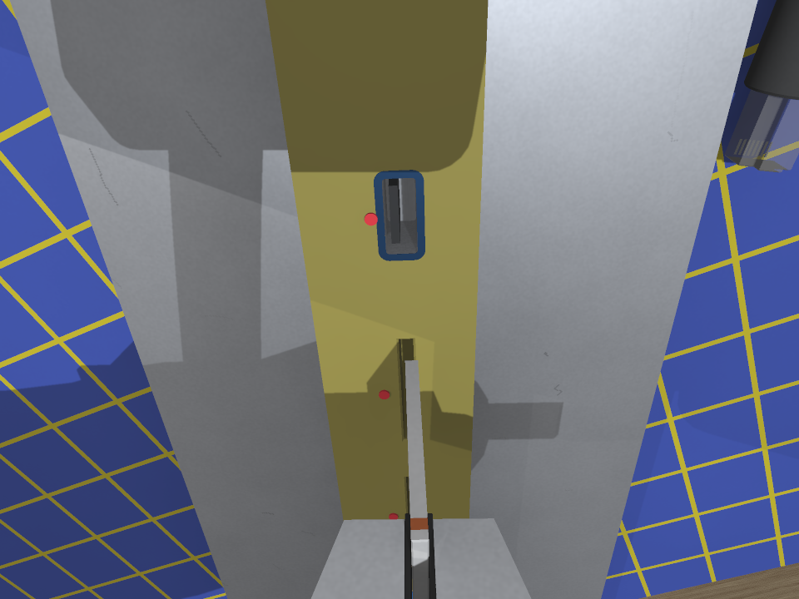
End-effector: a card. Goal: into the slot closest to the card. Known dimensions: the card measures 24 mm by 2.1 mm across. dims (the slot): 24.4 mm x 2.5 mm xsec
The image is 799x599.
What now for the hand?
Swing the card's rear end 3° toward the viewer, pivoting on its leading end. Move the card 0.7 mm to the left and 1.3 mm away from the viewer. Then slide it straight in.
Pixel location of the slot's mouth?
(408, 393)
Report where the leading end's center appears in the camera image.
(412, 411)
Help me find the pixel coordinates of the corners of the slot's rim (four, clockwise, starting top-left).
(398, 340), (413, 340), (416, 439), (403, 440)
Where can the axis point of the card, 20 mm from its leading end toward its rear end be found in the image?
(417, 512)
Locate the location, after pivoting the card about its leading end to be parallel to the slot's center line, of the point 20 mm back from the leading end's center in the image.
(414, 508)
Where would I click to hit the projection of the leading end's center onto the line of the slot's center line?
(408, 417)
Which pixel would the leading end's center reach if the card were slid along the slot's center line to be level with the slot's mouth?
(412, 387)
